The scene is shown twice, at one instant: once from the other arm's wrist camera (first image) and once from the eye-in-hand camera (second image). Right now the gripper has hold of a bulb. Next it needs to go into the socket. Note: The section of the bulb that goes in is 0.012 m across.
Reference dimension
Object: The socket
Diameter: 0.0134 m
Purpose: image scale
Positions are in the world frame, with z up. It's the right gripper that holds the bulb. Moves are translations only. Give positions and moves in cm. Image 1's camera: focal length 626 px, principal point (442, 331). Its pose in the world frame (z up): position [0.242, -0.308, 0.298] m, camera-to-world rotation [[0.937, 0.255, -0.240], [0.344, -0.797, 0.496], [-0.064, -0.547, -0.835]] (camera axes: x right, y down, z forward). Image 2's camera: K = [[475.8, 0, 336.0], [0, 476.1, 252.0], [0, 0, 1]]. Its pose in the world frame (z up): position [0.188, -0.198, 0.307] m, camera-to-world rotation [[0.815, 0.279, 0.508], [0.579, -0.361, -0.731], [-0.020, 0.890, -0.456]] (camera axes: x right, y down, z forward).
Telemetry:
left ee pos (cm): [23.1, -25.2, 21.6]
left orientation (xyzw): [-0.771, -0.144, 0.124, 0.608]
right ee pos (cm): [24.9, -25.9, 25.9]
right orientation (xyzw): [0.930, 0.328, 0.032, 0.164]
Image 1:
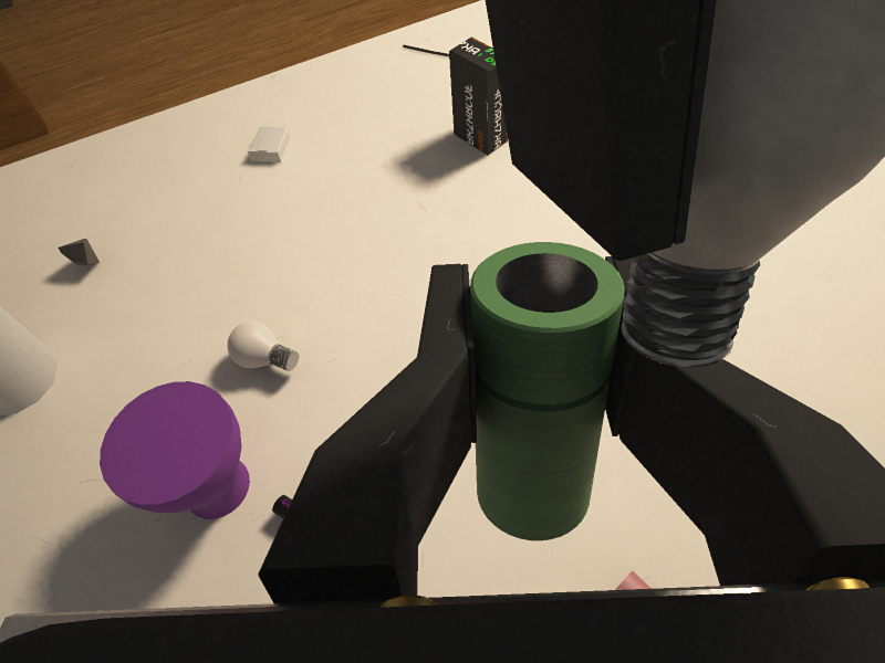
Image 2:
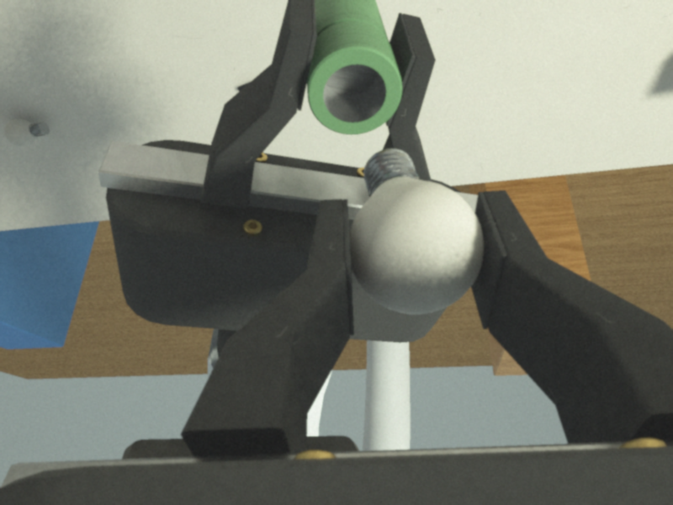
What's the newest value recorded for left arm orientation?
[-0.771, -0.144, 0.124, 0.608]

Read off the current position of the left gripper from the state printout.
[23.1, -25.2, 21.6]
